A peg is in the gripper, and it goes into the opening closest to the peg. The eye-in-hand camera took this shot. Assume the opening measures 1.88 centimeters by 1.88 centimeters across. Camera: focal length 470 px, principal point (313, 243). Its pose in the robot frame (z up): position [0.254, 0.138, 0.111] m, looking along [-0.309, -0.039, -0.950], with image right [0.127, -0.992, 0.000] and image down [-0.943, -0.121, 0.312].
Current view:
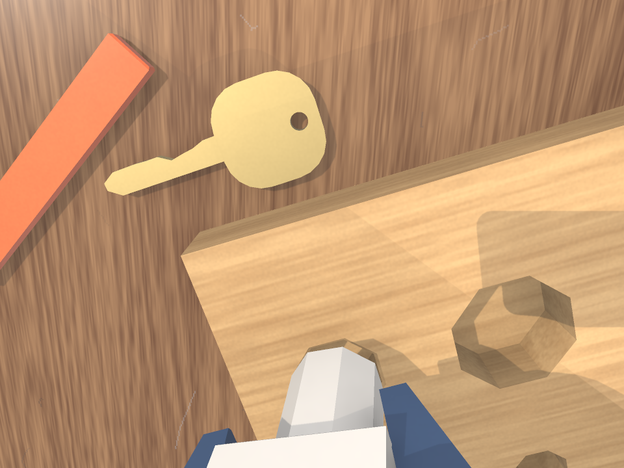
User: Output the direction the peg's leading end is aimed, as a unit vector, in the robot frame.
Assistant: [0.17, -0.12, -0.98]
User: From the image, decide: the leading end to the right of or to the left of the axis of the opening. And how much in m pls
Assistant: 0.0004 m left
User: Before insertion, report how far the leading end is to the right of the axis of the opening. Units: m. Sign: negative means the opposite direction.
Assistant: -0.0004
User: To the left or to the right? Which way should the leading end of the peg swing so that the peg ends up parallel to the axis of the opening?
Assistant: Left
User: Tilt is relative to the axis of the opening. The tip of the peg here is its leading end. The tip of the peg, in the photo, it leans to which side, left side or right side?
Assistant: right
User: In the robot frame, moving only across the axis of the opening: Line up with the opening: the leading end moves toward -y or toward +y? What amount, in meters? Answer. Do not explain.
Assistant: 0.0016 m -y
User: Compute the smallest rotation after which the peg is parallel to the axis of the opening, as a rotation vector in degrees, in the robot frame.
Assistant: [7, 10, 0]
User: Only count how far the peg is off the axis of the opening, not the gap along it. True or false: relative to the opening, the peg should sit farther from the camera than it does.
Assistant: True
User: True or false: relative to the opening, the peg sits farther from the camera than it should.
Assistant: False
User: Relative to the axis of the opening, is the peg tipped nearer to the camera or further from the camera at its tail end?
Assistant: Further
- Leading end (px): (337, 383)
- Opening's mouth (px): (339, 380)
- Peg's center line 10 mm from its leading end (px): (332, 420)
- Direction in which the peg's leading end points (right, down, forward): [0.14, -0.45, 0.88]
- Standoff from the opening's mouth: 0.0093 m
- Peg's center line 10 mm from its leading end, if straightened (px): (339, 414)
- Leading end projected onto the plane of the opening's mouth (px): (335, 358)
